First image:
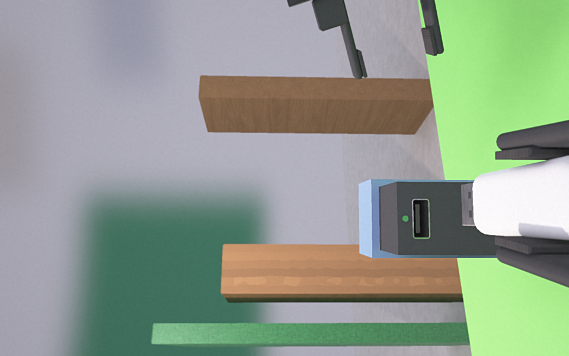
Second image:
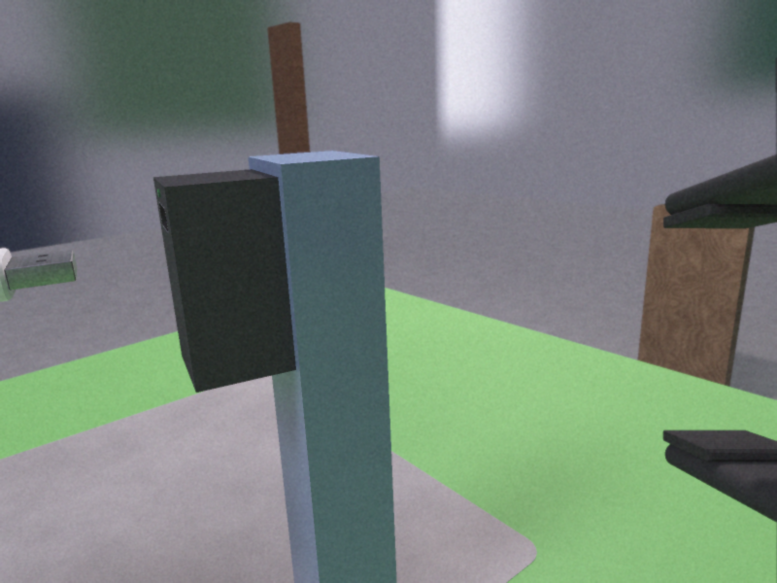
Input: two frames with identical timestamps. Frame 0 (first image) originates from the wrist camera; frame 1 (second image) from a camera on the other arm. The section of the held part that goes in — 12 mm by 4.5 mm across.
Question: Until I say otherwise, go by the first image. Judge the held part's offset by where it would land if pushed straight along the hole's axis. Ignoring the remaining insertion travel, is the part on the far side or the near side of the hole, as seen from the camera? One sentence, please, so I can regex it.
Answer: It is on the far side.
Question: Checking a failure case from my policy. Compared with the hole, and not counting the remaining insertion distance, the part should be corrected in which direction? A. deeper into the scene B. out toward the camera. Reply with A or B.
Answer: B
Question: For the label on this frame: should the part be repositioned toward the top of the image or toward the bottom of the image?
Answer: Bottom
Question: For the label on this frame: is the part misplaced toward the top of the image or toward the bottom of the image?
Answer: Top
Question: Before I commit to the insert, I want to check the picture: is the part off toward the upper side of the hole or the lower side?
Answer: It's off toward the upper side in the picture.
